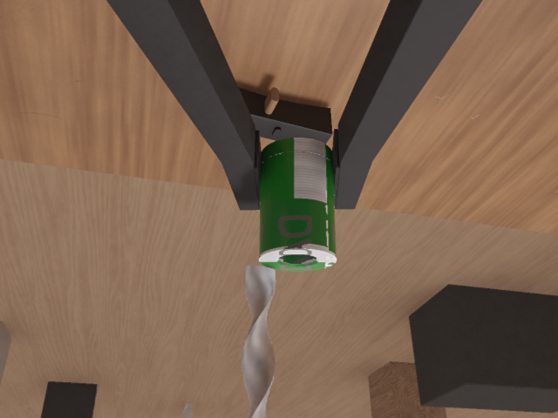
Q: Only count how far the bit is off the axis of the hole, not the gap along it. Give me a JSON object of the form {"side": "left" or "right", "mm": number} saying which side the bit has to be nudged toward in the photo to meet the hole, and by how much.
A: {"side": "right", "mm": 8}
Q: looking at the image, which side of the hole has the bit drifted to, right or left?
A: left
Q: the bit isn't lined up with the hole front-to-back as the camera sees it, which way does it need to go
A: forward, toward the camera
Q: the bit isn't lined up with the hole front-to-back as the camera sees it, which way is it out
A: back, away from the camera
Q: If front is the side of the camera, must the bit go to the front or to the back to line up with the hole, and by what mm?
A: To the front, 5 mm.
